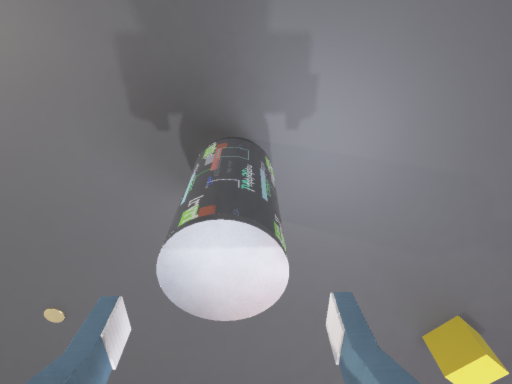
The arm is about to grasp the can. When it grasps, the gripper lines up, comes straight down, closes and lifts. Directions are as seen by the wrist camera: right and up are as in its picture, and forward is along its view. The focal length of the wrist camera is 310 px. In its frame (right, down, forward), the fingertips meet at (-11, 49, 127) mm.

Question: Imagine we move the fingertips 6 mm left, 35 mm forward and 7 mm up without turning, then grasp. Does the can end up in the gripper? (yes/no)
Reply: yes

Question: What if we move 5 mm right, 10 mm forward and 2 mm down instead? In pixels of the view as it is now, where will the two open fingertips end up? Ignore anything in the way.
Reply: (146, 308) and (333, 305)

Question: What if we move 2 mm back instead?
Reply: (124, 315) and (329, 311)

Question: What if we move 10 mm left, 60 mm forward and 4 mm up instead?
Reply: (151, 267) and (288, 265)

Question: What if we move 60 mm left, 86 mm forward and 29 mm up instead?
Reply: (91, 221) and (211, 219)

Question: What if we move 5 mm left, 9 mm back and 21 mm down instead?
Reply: (104, 378) and (320, 373)

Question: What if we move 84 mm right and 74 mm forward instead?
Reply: (305, 268) and (431, 266)

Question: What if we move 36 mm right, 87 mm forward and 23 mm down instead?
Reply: (231, 297) and (350, 295)

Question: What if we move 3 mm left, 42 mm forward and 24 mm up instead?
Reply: (153, 238) and (304, 235)
